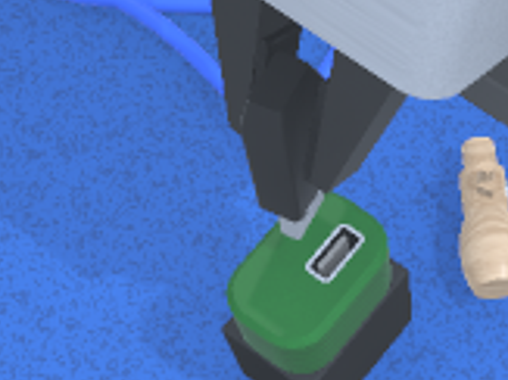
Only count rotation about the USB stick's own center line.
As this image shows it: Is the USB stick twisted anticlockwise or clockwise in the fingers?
Anticlockwise
